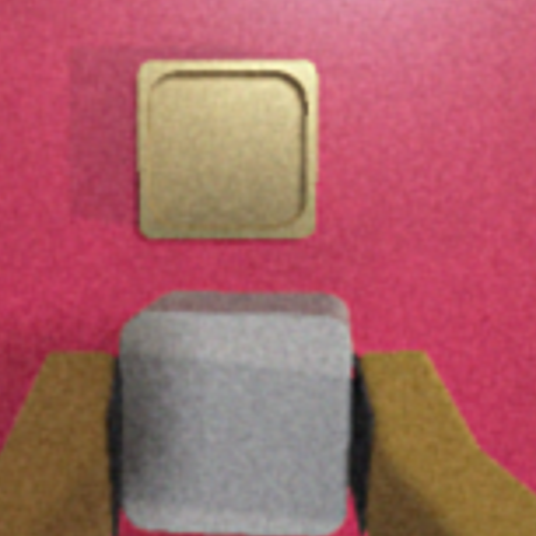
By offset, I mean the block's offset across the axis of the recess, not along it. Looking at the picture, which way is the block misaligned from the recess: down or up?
Down
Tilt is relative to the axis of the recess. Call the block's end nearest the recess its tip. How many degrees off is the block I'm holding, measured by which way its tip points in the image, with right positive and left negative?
7°
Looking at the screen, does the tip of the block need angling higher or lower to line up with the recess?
Higher
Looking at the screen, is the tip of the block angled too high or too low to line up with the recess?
Too low
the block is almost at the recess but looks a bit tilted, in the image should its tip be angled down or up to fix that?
its tip should be angled up.
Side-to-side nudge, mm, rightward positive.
-2.3 mm
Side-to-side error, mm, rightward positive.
2.3 mm
